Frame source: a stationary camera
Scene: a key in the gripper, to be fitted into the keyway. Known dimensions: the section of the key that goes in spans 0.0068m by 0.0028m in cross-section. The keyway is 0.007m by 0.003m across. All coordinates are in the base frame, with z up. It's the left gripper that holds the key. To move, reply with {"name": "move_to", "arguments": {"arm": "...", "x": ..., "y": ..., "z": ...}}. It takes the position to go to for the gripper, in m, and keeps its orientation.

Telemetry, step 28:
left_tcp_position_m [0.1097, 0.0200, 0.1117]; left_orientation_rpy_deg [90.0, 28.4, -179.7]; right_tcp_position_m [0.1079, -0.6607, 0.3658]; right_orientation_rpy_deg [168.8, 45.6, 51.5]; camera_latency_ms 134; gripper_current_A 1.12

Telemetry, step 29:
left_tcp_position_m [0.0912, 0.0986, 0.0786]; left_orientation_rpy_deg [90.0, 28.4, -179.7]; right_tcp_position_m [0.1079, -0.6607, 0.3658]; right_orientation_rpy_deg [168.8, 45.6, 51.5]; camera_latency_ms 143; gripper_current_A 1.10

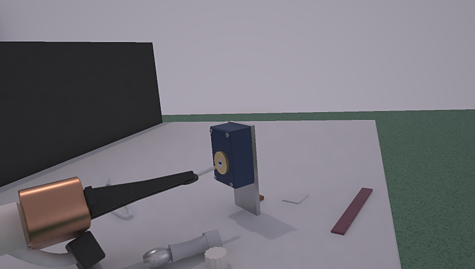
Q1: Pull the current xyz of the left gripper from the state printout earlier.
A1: [0.0912, 0.0986, 0.0786]
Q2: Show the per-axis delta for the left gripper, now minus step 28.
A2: [-0.0185, 0.0786, -0.0331]
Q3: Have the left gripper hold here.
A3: {"name": "move_to", "arguments": {"arm": "left", "x": 0.0912, "y": 0.0986, "z": 0.0786}}
